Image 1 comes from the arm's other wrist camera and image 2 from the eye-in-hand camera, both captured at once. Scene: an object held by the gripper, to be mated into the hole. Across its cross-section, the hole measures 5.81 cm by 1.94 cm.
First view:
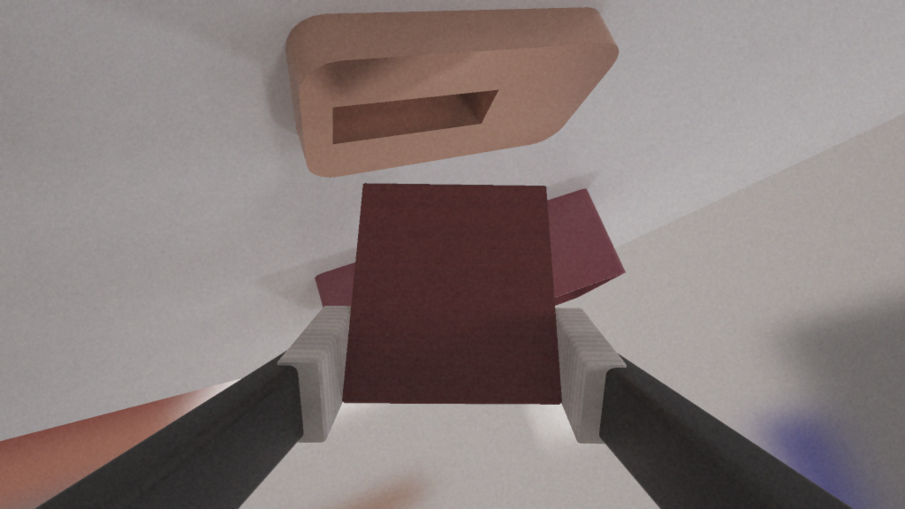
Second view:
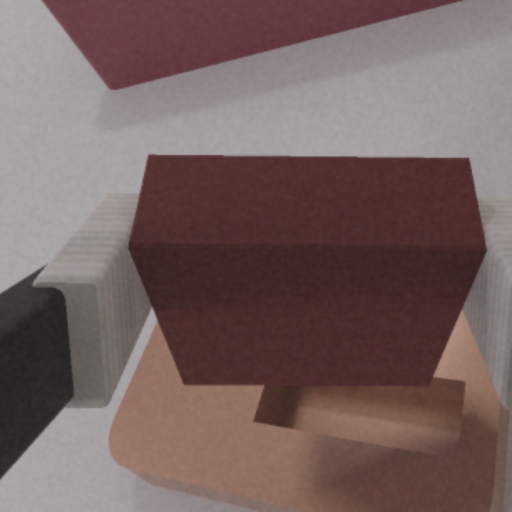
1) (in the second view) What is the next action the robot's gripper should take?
Tilt the object's tail end 20 degrees left and 5 degrees up in the image, pivoting on its leading end. Roll it 15 degrees clockwise, as seen from its tail end. Move the object 2.6 mm right and 1.1 mm down in the image. Then push it straight in.

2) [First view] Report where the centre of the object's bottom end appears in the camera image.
(454, 197)

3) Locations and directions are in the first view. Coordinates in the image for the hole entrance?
(416, 116)

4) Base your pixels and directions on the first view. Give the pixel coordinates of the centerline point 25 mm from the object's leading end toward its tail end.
(454, 268)

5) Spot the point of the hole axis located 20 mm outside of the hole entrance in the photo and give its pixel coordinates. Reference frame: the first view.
(435, 166)

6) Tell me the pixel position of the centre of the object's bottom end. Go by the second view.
(307, 347)

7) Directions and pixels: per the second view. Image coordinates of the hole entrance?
(355, 402)

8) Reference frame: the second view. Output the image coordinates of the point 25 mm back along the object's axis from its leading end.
(307, 302)

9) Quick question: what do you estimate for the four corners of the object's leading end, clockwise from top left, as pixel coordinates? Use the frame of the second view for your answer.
(196, 312), (418, 313), (426, 384), (186, 383)

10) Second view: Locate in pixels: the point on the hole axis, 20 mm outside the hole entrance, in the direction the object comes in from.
(333, 371)

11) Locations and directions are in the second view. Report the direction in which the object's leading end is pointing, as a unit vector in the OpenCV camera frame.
[-0.02, 0.66, 0.75]

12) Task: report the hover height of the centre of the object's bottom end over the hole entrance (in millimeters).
32.5

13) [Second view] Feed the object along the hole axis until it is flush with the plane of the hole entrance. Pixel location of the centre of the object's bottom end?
(346, 399)

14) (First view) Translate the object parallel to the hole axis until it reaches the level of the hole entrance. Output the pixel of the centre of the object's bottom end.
(424, 116)

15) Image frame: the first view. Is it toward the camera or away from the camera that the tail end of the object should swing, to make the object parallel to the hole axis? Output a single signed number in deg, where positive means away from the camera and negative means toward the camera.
8

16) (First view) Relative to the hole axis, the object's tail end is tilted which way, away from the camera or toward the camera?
Toward
